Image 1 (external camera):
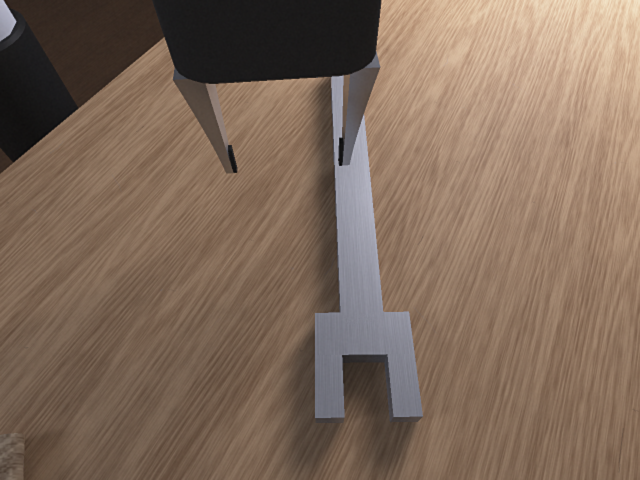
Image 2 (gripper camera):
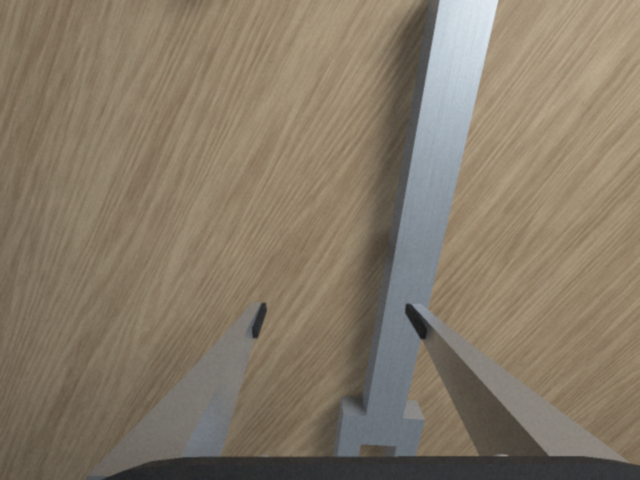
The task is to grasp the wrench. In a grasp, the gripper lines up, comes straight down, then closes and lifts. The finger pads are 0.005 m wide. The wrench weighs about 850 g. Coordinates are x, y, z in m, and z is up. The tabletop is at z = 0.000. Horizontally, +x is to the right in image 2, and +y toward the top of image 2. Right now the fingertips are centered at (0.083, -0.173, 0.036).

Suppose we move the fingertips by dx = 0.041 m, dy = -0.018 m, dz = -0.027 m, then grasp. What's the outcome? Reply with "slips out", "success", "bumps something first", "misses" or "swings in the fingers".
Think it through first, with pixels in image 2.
Open fingertips: (348, 310) and (457, 311)
Their height above the table: 0.010 m
Way in: clear.
The fingers overlap it by 0.004 m from their tips.
Width at the pads: 0.023 m
Once gripped, the pads press on it about 5° from head-on.
Weight: about 850 g
Center of mass: (401, 306), 0.003 m horizontally from the middle of where it's gripped
The pads can hold that.
Answer: success
